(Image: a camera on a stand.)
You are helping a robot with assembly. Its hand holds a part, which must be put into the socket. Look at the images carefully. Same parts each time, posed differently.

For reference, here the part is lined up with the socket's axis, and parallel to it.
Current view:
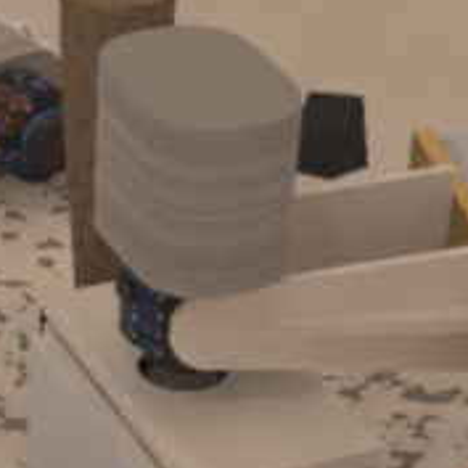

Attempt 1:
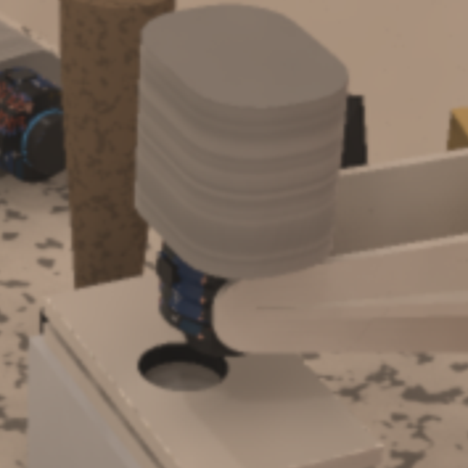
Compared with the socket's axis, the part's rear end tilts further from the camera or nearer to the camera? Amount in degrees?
0°

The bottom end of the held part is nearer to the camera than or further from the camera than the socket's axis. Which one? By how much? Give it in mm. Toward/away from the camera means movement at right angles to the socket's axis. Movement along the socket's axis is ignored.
2.1 mm nearer

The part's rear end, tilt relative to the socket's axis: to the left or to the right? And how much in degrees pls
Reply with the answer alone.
0°

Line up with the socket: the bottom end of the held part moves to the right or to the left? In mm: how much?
10.2 mm left
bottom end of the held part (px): (224, 335)
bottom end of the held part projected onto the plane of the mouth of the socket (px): (221, 373)

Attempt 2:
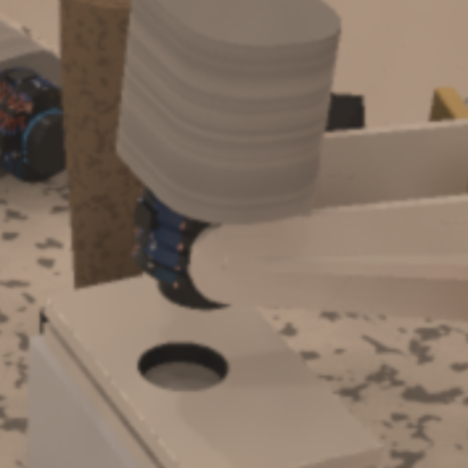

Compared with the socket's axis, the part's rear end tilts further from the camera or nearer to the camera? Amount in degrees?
3° further

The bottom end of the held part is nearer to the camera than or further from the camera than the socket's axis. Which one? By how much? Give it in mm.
1.5 mm nearer

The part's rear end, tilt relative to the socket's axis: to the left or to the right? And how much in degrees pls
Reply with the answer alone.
4° right

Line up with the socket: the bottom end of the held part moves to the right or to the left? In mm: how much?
2.8 mm left
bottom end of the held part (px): (198, 290)
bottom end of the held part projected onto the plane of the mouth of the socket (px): (193, 370)

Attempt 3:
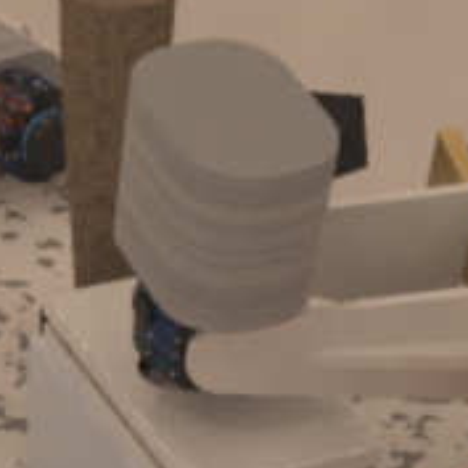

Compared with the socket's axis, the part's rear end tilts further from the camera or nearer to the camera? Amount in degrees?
7° nearer

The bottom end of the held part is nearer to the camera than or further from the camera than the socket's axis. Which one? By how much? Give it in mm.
9.4 mm nearer

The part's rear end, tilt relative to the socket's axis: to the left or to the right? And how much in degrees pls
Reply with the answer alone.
4° right

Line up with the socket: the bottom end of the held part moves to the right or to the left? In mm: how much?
3.4 mm left
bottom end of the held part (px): (196, 364)
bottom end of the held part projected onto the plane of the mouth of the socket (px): (195, 387)

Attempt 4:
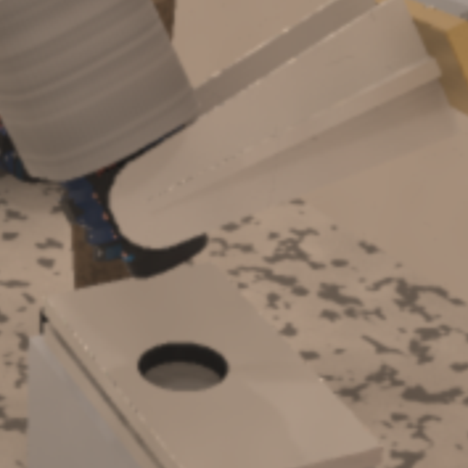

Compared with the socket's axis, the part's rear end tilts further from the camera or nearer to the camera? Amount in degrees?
16° further

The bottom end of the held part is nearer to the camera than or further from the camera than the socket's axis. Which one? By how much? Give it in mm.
5.3 mm nearer

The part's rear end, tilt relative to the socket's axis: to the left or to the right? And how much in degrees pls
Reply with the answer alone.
28° left

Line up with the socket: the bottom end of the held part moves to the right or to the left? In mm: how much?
4.5 mm right
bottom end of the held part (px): (170, 259)
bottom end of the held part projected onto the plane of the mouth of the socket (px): (165, 376)

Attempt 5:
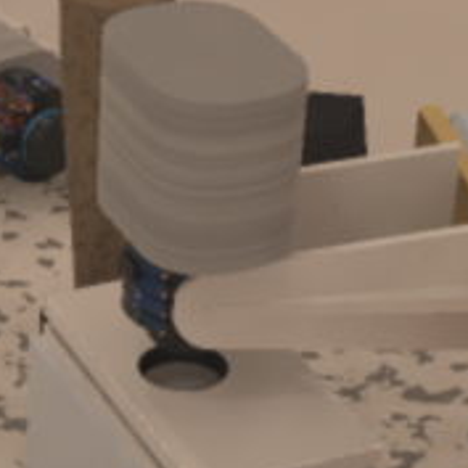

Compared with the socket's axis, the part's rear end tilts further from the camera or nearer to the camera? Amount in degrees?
0°

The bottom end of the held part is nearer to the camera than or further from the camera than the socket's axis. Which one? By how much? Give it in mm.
2.3 mm nearer

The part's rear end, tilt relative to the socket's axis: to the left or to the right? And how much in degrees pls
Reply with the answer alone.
0°

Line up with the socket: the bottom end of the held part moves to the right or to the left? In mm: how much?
0.6 mm left
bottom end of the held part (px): (187, 332)
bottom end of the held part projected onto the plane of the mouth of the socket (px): (185, 371)

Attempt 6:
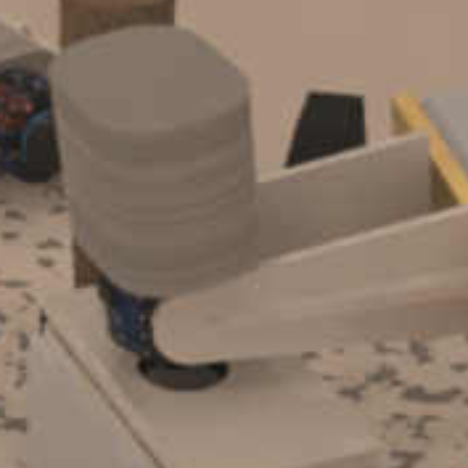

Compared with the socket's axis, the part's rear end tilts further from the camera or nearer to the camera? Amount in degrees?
1° nearer

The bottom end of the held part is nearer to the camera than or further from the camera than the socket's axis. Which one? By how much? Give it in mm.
4.1 mm further

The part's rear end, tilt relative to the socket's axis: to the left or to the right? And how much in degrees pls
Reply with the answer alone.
8° left

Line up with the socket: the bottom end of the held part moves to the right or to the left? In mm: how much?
1.9 mm right
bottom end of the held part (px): (176, 347)
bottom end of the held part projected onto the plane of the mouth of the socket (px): (176, 357)

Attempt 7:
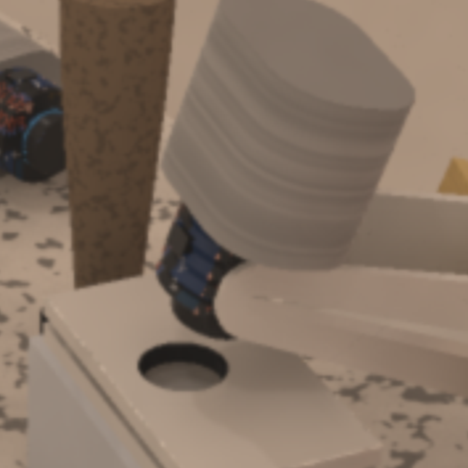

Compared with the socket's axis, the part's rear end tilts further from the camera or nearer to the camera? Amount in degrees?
2° further

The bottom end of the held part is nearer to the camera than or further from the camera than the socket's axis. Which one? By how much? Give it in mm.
1.5 mm further

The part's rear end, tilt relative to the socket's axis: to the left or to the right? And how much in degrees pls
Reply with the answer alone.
16° right

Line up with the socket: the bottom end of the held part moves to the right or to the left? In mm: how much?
6.0 mm left
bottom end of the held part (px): (209, 317)
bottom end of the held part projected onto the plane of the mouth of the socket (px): (206, 364)
